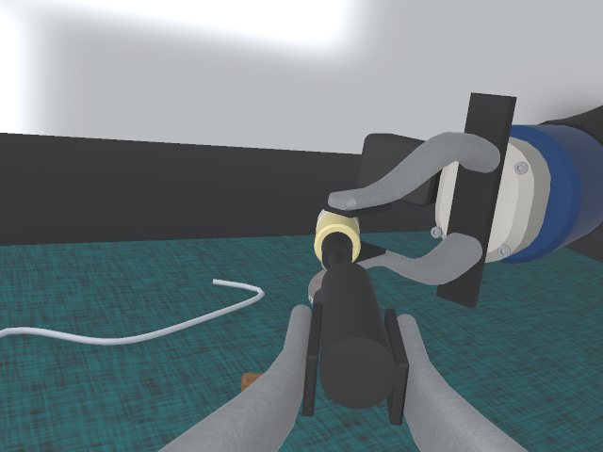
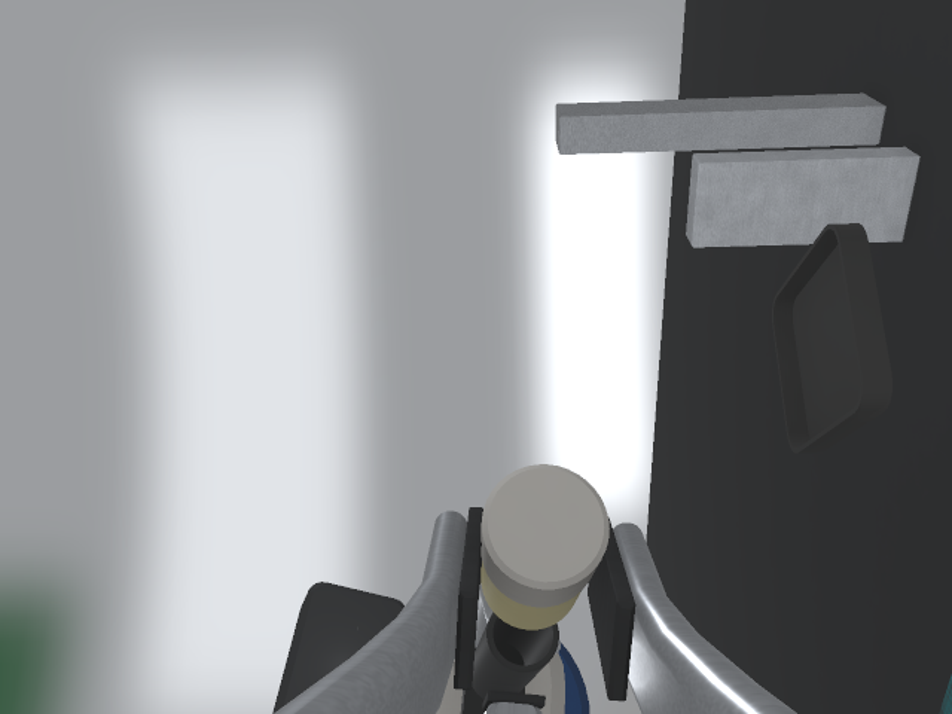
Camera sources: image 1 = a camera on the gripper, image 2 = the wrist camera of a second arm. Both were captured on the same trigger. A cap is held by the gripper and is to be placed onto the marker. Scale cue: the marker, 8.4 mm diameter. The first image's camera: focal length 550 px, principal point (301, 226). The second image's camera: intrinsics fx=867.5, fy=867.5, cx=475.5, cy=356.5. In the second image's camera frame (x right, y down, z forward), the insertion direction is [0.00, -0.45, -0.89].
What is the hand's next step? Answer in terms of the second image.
Swing the cap's tail end 4 degrees right, pivoting on its leading end. Shift the cap 2.4 mm up in the image. Then guide it straight on.
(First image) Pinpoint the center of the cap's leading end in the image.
(346, 285)
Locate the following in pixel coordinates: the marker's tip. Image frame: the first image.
(336, 267)
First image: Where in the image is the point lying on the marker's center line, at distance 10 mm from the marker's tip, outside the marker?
(336, 282)
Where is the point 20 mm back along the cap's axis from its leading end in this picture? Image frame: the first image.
(350, 318)
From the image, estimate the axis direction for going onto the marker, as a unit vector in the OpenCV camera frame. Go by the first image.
[0.07, -0.25, 0.96]
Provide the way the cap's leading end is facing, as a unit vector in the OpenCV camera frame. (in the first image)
[0.04, -0.19, 0.98]
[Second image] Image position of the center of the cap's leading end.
(523, 633)
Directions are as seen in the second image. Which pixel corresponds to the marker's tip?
(523, 605)
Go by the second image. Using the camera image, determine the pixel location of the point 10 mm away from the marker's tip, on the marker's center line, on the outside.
(519, 617)
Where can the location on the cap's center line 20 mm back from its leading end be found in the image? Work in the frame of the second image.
(509, 654)
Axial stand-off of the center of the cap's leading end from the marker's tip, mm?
9.7 mm
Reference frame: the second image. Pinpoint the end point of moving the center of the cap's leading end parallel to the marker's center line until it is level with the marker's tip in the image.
(526, 622)
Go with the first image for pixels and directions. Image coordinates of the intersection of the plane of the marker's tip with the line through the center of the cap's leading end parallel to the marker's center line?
(346, 271)
